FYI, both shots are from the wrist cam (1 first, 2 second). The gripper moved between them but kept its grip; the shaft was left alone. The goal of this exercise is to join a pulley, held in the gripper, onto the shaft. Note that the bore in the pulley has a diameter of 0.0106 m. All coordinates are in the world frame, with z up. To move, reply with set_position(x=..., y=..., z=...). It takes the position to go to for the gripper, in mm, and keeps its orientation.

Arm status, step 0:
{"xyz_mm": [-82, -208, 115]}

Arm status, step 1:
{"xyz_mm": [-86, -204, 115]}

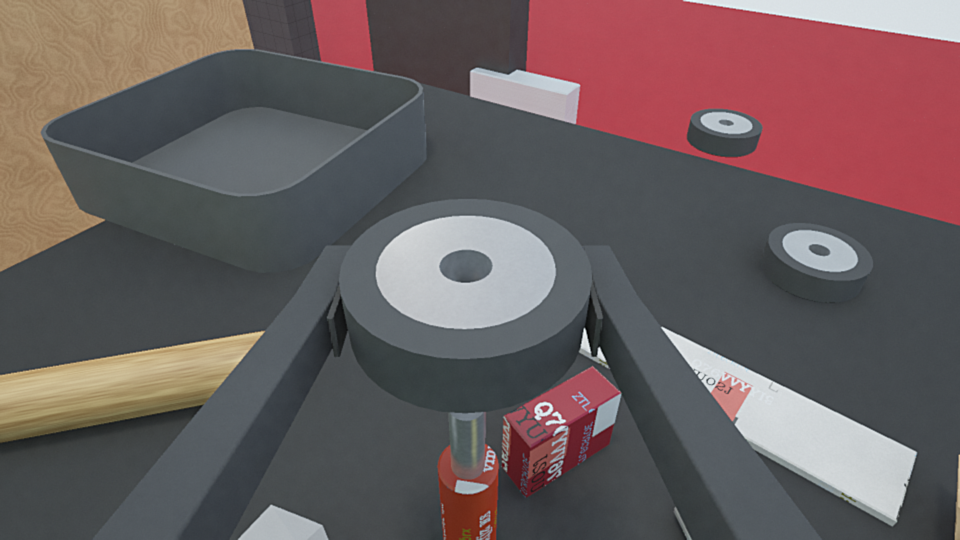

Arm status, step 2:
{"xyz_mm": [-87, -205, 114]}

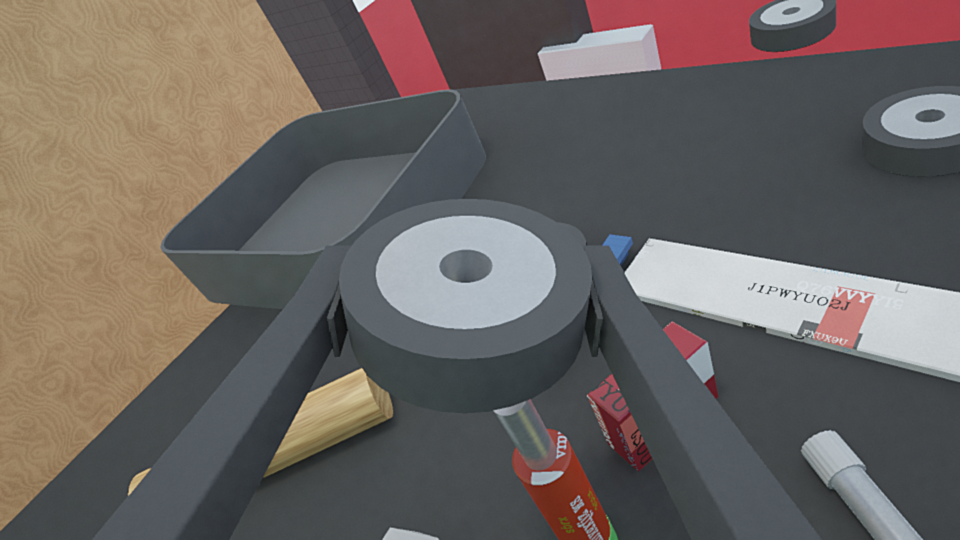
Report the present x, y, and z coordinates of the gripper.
[-87, -205, 114]
